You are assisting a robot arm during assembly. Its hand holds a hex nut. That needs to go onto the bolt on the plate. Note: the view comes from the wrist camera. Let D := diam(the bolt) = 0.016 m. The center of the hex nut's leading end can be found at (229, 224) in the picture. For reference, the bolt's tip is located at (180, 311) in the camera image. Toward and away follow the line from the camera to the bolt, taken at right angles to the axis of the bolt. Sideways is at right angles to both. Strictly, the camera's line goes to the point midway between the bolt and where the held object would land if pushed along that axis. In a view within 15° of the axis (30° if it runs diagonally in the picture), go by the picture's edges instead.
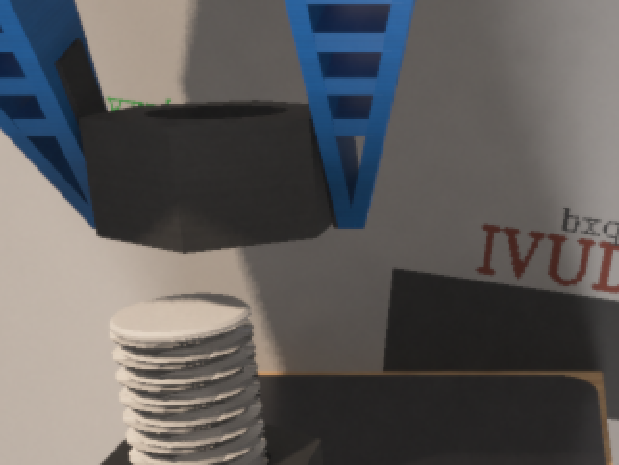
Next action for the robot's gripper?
Shift the hex nut 0.66 cm left and 0.74 cm towards the camera. Then guide it straight on.
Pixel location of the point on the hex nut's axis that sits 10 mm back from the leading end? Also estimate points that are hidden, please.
(220, 142)
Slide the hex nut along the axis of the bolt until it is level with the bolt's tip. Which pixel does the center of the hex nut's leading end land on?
(236, 288)
